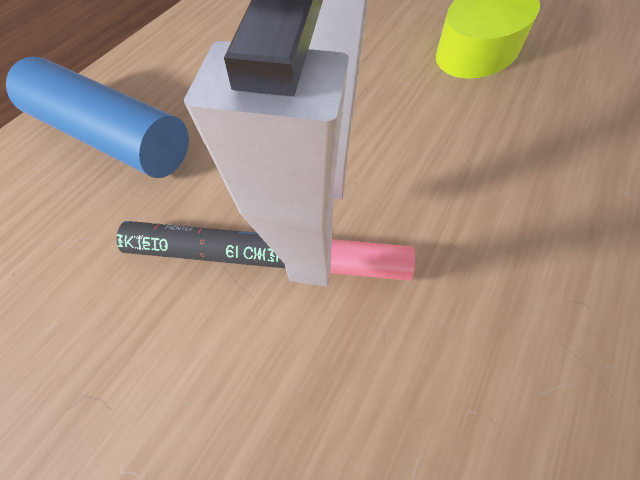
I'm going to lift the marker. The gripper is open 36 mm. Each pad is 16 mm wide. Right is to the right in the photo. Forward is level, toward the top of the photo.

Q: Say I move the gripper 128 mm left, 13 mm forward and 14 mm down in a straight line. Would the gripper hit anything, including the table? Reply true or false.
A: false
